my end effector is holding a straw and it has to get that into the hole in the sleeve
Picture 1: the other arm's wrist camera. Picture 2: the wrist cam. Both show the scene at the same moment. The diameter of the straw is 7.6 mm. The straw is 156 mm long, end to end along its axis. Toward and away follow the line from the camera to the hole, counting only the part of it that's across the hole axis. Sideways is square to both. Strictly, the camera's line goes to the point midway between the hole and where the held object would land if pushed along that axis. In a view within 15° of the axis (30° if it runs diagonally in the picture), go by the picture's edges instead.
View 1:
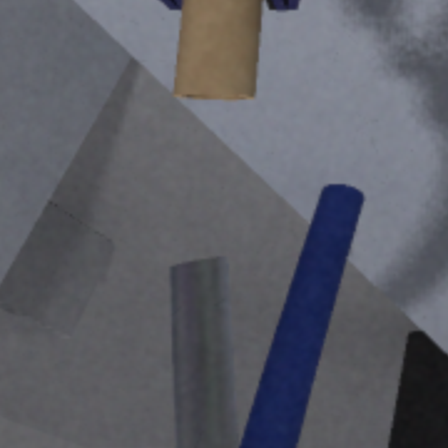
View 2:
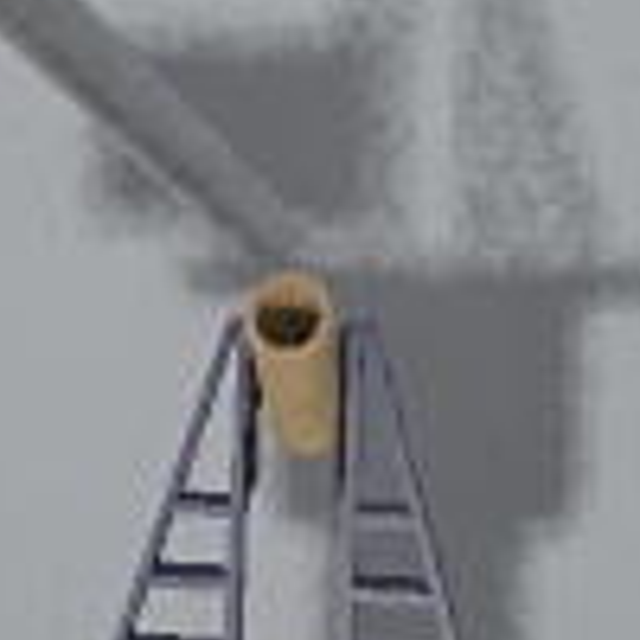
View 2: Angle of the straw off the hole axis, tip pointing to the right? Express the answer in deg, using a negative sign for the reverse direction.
+13
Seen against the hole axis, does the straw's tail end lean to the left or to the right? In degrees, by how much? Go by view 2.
left, 13 degrees
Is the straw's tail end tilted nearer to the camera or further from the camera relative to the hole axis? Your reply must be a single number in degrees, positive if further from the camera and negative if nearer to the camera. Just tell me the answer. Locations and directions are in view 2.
-4
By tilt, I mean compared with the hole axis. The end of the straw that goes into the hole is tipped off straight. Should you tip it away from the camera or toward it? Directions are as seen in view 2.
toward
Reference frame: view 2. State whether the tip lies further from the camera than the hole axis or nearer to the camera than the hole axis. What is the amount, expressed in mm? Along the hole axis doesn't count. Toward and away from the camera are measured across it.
0 mm
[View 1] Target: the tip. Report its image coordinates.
(199, 262)
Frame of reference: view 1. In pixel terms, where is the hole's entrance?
(214, 97)
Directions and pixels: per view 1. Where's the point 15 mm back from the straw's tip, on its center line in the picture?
(204, 377)
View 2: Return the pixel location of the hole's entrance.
(287, 315)
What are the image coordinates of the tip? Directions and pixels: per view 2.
(272, 238)
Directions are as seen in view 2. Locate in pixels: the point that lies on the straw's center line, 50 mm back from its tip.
(118, 90)
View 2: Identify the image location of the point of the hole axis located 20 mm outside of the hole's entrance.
(273, 251)
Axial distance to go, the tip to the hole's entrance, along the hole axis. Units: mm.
23 mm
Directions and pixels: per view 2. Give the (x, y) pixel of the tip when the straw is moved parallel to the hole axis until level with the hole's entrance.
(289, 314)
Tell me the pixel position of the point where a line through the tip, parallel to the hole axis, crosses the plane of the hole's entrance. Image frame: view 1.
(214, 97)
